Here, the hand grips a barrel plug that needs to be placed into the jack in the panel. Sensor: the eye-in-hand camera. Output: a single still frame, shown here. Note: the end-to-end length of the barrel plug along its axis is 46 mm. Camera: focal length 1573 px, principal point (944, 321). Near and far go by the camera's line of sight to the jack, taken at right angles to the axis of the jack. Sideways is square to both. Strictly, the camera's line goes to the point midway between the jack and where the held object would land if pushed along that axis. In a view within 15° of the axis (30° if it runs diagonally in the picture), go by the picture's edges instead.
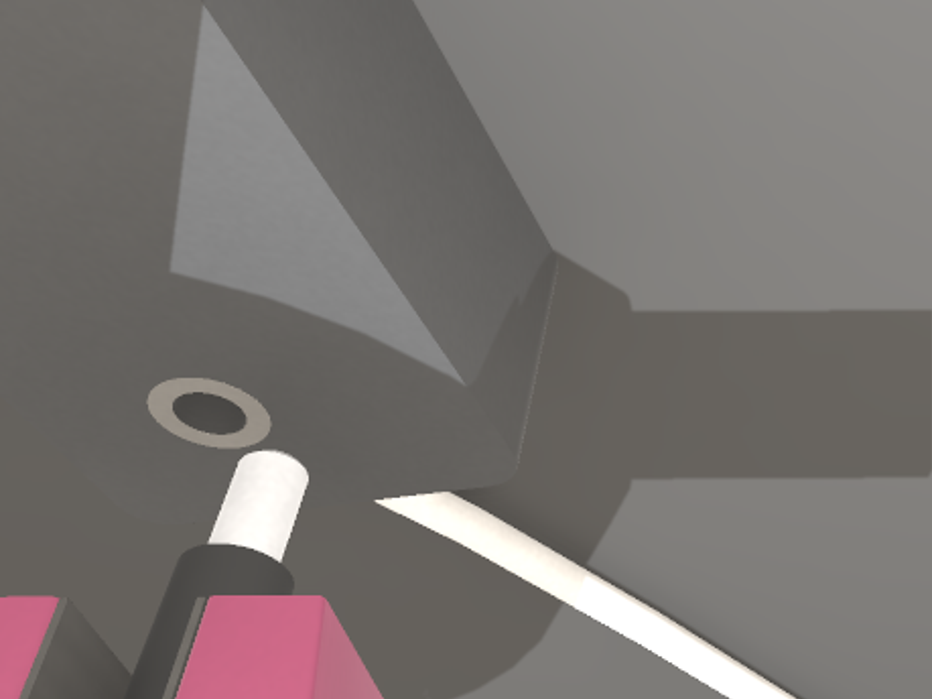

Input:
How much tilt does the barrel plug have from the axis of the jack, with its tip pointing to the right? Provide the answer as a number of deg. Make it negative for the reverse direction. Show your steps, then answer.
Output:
Tip at (276, 464)
10 mm back along its center line: (239, 565)
If it were straight, that would be at (242, 569)
The difference has a component of 3.5 px to the left
At about 13.77 px/mm, that's 3.5 / 13.77 = 0.3 mm
Its tail end leans asin(0.3 / 10) = 2° that way, so its tip points to the right
Answer: 2
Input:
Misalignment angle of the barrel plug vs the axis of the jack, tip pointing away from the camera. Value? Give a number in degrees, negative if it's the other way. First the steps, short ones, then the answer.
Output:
Tip at (276, 464)
10 mm back along its center line: (239, 565)
If it were straight, that would be at (242, 569)
The difference has a component of 3.4 px nearer to the camera
At about 6.46 px/mm, that's 3.4 / 6.46 = 0.5 mm
Its tail end leans asin(0.5 / 10) = 3° that way, so its tip points further from the camera
Answer: 3
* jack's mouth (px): (209, 413)
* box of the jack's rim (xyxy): [172, 392, 246, 434]
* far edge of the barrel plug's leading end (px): (271, 477)
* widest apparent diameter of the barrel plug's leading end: 50 px
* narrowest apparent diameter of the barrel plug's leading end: 27 px
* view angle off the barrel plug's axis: 55°
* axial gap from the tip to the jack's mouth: 3.3 mm
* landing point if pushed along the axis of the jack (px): (286, 432)
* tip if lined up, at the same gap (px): (197, 446)
